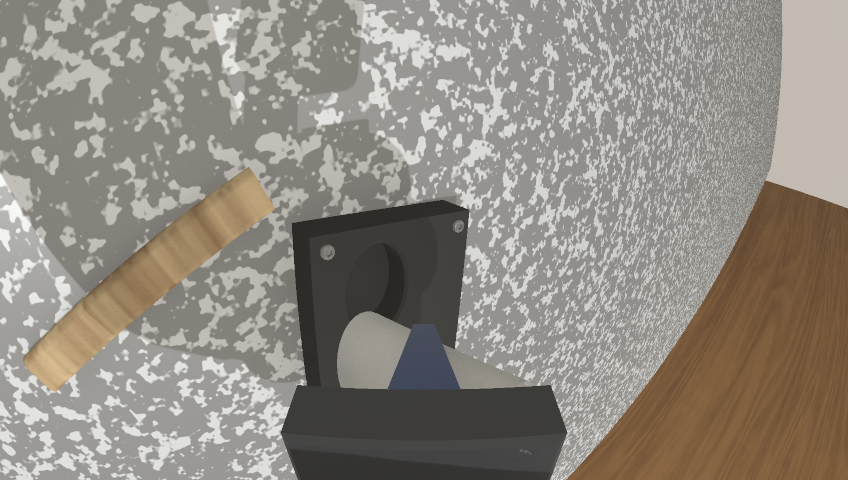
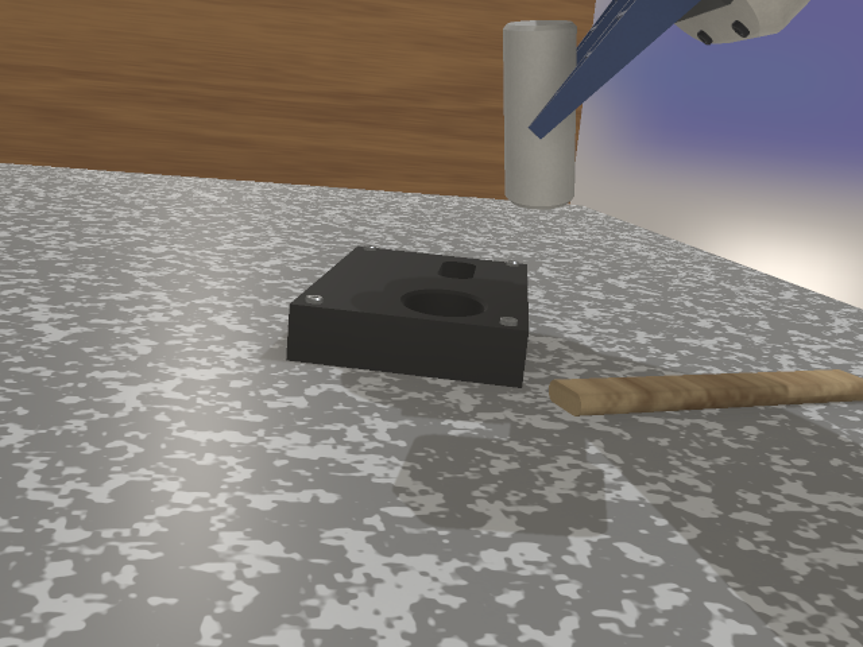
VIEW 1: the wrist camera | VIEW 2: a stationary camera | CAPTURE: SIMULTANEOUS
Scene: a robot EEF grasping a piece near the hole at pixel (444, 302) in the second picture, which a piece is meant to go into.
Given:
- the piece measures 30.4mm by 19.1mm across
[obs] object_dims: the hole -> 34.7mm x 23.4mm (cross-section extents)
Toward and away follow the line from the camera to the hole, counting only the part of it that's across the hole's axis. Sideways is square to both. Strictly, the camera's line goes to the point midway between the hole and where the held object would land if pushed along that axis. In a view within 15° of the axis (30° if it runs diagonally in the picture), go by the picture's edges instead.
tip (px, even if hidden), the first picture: (366, 363)
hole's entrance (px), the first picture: (378, 291)
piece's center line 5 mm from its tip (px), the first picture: (378, 370)
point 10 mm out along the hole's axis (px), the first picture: (394, 303)
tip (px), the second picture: (539, 198)
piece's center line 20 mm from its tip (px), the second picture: (539, 125)
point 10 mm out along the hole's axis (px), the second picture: (447, 268)
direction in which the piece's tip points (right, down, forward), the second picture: [0.04, 0.94, 0.34]
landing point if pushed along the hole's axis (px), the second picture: (525, 311)
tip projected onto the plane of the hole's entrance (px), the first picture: (315, 308)
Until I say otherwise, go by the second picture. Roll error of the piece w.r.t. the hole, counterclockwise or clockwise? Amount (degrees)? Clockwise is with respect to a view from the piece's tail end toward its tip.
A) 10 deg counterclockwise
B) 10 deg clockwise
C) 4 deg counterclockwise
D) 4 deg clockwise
C
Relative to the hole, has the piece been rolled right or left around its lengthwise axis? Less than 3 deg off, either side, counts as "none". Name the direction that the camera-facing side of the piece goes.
right
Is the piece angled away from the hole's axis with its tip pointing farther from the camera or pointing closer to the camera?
farther
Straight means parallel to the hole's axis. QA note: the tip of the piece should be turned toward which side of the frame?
Left
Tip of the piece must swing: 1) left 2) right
1
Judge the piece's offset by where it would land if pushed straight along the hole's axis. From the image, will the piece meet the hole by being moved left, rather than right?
Yes
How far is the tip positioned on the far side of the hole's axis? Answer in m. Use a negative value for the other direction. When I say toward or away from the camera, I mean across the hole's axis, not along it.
-0.0002
